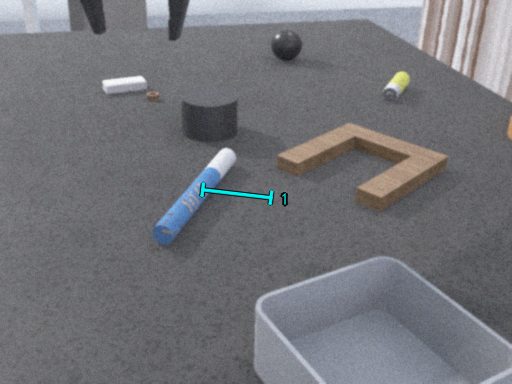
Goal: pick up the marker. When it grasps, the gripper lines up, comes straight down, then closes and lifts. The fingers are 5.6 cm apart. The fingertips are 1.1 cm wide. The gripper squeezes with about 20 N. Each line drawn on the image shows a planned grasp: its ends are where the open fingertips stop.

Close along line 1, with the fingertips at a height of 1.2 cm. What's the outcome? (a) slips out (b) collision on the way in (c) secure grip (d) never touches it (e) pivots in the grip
b
